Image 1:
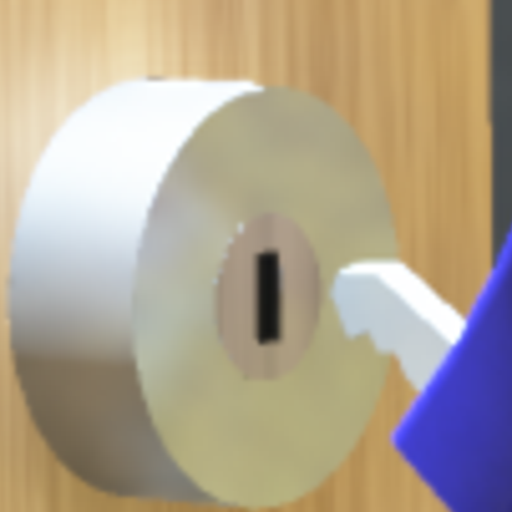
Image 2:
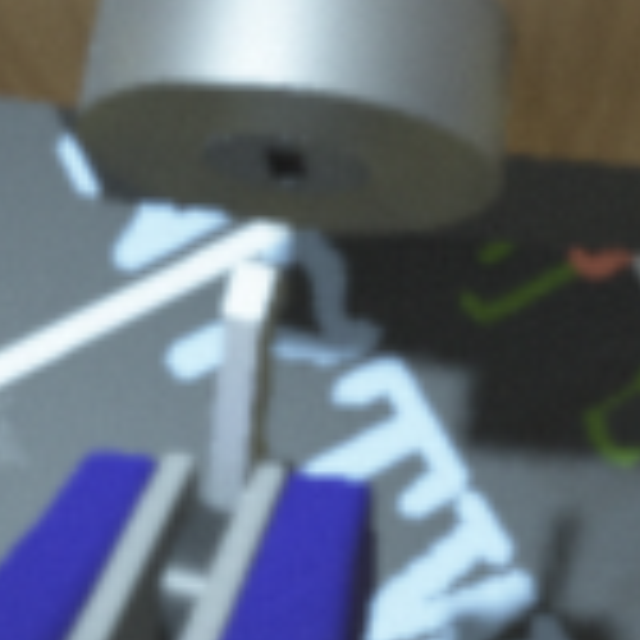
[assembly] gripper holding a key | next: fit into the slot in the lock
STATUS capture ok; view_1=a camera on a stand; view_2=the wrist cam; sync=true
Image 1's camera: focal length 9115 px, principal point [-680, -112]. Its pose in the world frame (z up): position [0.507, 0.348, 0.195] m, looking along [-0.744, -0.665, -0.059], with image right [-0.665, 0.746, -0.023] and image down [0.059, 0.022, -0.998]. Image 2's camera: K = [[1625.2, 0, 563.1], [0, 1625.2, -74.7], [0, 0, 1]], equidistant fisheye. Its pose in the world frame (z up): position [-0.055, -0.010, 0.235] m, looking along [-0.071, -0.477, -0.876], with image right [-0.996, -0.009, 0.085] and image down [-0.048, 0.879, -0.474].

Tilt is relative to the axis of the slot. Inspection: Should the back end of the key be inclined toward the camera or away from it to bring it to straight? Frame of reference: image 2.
The back end should be inclined 33° toward the camera.
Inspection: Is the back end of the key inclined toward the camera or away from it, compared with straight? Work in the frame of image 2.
The back end is inclined 33° away from the camera.
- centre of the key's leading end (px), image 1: [347, 277]
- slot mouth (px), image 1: [268, 297]
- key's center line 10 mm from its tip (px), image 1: [435, 359]
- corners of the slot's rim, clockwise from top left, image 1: [255, 253], [279, 250], [280, 341], [256, 344]
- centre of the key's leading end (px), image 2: [259, 262]
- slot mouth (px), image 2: [286, 165]
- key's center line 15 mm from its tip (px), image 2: [240, 454]
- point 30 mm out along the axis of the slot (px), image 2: [235, 573]
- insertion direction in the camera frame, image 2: [0.06, -0.88, 0.48]
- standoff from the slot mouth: 8 mm
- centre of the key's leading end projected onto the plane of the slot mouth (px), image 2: [274, 154]
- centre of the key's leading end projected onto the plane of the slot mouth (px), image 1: [261, 271]
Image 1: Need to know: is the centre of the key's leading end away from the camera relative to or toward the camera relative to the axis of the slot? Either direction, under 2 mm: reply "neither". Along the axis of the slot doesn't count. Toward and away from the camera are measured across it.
neither
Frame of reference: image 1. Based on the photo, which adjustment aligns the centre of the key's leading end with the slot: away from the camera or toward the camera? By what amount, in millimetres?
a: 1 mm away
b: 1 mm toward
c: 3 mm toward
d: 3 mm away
a
